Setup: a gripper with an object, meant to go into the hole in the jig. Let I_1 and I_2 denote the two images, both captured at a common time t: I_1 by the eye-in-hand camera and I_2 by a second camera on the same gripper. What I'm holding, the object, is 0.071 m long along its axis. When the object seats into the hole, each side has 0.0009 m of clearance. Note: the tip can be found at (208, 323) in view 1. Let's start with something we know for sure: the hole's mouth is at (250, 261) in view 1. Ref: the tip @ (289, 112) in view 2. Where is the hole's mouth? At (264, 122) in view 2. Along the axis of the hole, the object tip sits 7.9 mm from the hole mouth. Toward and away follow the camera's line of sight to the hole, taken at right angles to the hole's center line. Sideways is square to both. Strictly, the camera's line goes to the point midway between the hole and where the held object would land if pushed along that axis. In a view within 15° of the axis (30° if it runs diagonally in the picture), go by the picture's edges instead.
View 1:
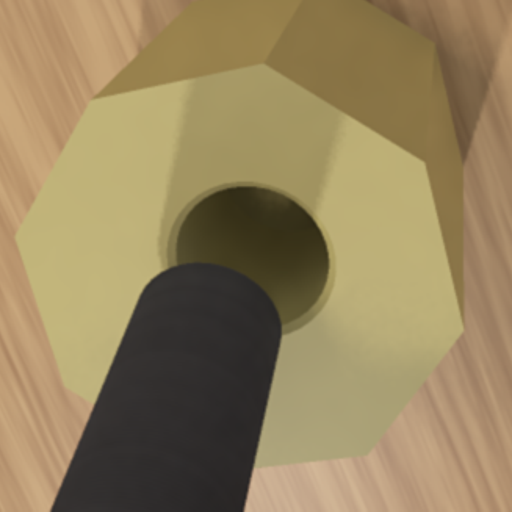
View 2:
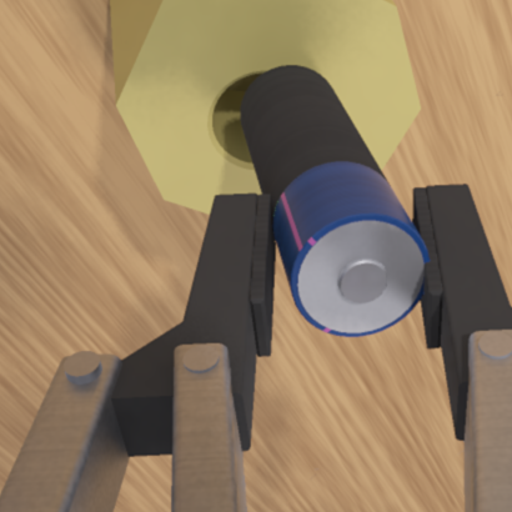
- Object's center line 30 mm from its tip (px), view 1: (159, 479)
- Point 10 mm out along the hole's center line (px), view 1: (237, 293)
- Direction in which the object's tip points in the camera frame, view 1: [0.18, -0.43, 0.88]
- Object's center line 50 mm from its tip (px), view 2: (335, 218)
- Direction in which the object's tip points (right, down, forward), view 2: [-0.22, -0.50, 0.84]
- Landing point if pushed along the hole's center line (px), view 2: (283, 95)
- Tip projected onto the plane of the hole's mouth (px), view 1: (219, 297)
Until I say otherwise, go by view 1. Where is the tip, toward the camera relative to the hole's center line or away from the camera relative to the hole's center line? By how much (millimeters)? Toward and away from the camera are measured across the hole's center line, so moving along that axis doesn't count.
Away, 7.3 mm
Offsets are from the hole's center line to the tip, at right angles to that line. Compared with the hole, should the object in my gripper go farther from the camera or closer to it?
It should go closer to the camera.
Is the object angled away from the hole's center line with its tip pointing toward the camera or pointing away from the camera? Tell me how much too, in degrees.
Toward, 8°
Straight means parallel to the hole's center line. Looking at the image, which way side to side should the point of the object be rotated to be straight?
Right
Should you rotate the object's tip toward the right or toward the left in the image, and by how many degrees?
Toward the right, 4°
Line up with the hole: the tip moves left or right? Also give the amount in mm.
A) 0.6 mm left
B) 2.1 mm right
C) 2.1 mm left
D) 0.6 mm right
B
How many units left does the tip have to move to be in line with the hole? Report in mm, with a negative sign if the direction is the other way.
-2.1
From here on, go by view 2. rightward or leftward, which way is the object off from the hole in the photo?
rightward
